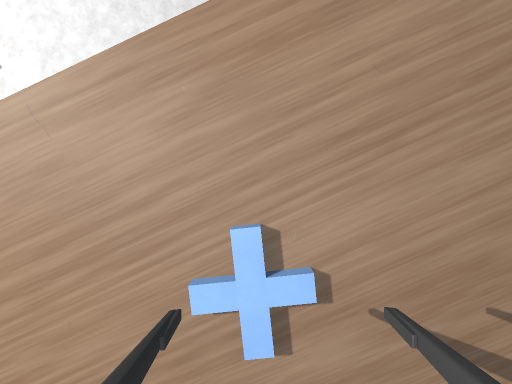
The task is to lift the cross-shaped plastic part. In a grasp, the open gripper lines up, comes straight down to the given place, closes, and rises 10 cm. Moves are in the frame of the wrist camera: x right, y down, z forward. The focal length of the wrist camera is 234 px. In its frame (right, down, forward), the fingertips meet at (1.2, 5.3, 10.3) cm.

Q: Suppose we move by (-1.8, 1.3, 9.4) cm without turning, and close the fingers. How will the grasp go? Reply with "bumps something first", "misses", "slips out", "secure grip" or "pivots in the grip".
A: bumps something first
